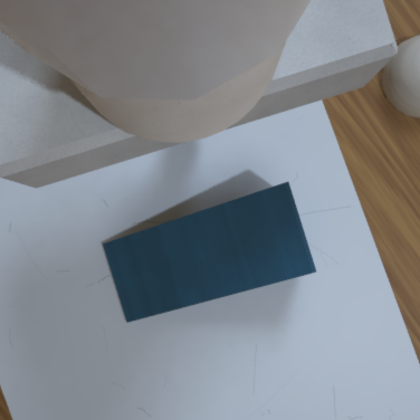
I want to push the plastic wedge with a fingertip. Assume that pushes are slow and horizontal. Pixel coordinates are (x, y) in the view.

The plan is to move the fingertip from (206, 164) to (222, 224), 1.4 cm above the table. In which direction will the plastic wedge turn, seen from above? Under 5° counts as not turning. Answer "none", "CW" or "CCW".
none
